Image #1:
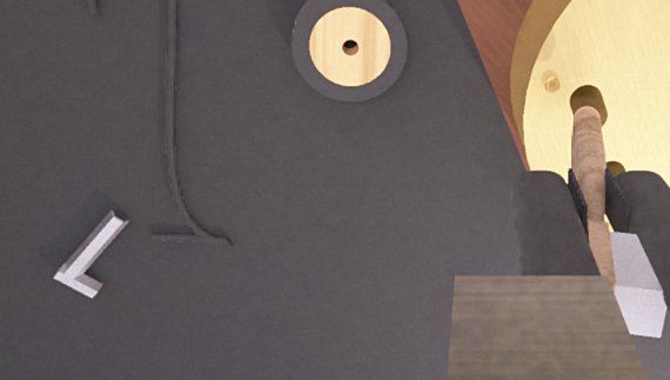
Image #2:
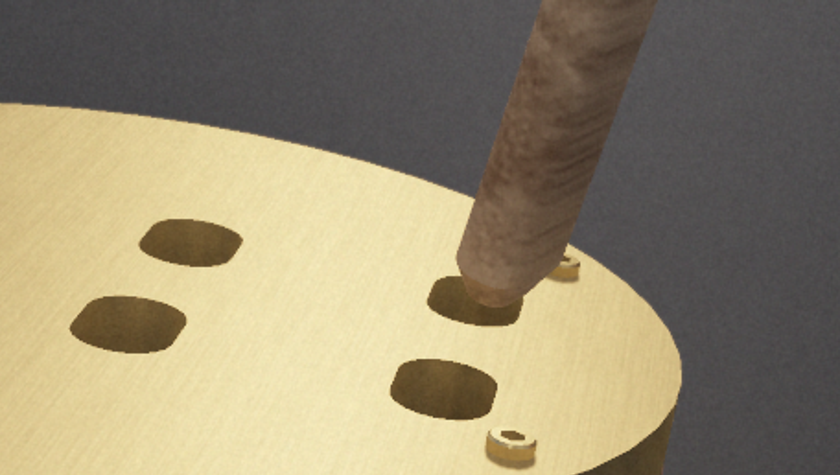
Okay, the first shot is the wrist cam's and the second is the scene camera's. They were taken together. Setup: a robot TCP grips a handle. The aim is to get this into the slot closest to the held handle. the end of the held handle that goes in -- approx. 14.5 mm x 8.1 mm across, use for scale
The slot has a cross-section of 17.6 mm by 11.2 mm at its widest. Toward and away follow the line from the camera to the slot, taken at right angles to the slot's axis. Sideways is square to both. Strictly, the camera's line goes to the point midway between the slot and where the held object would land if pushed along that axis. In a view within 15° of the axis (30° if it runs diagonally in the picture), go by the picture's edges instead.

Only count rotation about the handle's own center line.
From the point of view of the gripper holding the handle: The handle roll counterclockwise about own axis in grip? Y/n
no

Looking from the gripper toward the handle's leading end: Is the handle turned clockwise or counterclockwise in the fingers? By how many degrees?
4° clockwise

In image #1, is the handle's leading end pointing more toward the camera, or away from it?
away

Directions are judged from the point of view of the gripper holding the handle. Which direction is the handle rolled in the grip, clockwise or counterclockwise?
clockwise
